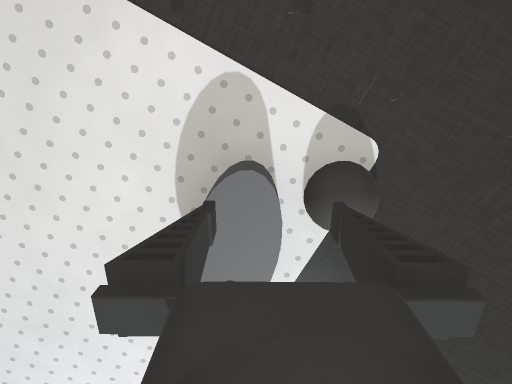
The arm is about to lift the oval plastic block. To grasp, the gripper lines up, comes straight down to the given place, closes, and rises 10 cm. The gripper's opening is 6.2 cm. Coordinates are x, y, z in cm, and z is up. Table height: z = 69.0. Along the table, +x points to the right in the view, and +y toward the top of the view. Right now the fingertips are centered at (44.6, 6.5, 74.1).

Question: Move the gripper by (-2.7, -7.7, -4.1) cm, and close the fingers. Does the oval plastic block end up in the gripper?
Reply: Yes.

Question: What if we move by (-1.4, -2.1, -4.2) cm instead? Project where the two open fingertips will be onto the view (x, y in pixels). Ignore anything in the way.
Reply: (205, 218) and (294, 219)

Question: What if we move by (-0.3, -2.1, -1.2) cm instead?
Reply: (214, 239) and (317, 240)

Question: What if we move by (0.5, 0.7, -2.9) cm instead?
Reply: (230, 186) and (329, 187)
